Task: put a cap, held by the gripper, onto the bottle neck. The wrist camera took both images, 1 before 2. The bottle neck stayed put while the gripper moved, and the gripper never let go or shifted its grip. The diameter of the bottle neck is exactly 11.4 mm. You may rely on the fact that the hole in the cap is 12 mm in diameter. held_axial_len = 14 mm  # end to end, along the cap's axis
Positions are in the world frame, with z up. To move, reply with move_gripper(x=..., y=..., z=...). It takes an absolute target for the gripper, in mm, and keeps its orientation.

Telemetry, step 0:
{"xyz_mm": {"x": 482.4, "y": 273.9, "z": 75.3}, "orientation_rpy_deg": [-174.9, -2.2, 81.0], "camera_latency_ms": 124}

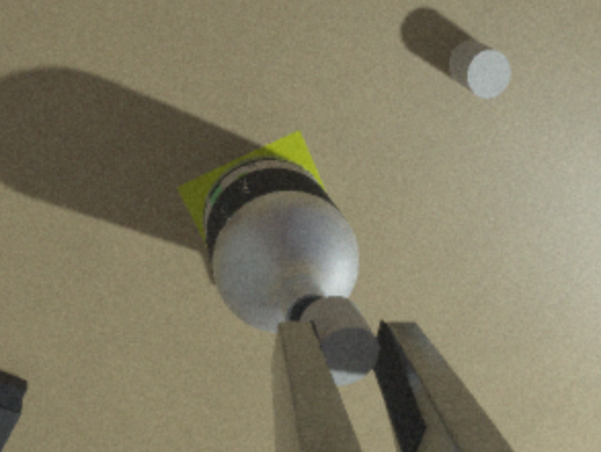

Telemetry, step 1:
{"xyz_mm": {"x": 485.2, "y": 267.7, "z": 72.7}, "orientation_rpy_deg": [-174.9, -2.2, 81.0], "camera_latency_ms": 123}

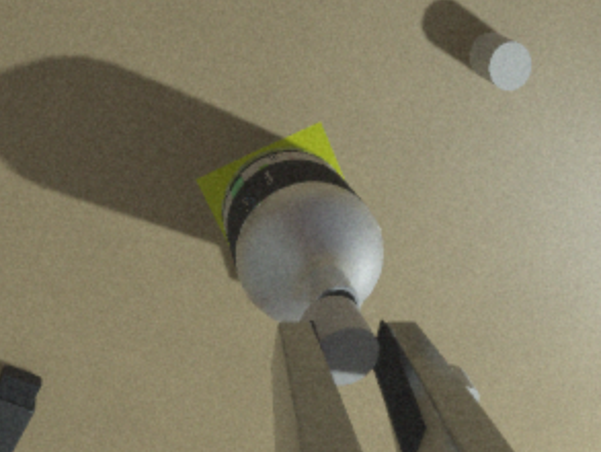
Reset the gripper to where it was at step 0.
move_gripper(x=482.4, y=273.9, z=75.3)
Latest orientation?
[-174.9, -2.2, 81.0]
